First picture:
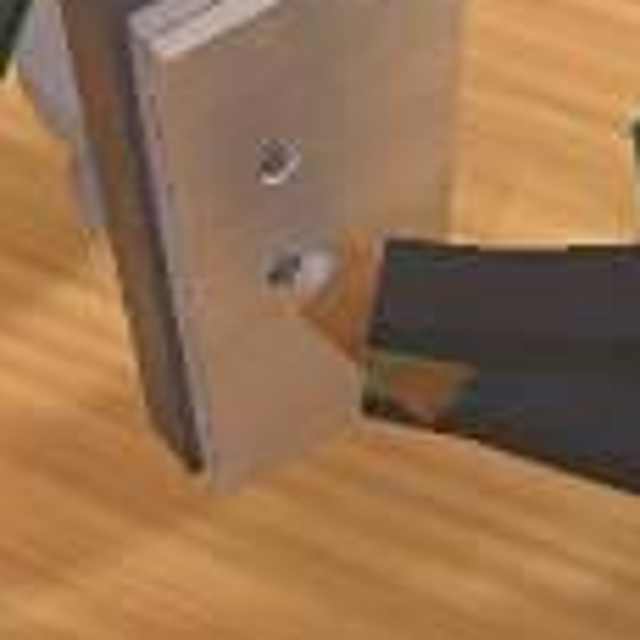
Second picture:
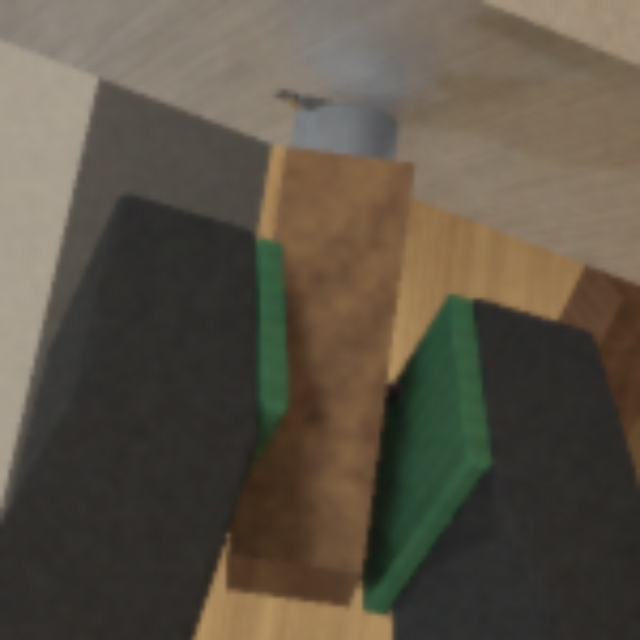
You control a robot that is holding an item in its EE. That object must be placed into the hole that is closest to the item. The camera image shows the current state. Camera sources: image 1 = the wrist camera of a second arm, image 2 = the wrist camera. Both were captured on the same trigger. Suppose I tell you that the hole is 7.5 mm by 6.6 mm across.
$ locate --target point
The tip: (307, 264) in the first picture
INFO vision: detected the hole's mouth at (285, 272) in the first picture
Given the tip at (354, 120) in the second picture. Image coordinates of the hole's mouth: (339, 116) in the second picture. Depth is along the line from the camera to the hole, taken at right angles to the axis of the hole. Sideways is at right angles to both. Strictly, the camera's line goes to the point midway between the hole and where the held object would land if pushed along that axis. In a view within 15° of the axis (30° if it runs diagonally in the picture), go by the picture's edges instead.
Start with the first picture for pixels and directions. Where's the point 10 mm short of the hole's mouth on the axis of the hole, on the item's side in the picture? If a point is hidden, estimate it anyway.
(323, 315)
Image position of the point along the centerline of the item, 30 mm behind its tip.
(451, 385)
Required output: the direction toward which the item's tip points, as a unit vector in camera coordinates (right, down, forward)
[-0.73, -0.57, 0.39]
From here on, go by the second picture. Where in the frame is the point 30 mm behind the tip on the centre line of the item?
(292, 572)
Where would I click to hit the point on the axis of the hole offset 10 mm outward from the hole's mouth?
(294, 258)
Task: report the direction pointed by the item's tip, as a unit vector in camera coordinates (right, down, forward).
[0.14, -0.96, 0.23]
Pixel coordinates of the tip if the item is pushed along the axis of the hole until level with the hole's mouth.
(358, 109)
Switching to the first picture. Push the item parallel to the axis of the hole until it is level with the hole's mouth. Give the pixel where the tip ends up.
(304, 261)
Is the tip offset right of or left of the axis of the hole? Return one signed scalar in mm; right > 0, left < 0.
3
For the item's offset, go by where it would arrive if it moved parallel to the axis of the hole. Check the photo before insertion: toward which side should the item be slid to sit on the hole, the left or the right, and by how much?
The left, 3 mm
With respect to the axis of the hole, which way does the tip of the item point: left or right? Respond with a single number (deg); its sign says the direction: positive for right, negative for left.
-8
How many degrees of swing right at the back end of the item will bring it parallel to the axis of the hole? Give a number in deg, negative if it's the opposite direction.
-8
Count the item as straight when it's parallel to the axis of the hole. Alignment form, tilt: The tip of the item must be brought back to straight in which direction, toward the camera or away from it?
The tip must be brought back 10° away from the camera.
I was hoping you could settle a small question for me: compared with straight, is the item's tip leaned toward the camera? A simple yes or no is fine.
Yes
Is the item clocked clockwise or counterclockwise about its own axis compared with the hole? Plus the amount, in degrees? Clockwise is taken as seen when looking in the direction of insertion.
Hard to tell from this view: probably between 3° counterclockwise and 33° counterclockwise. I'd look again from closer, or from another side.
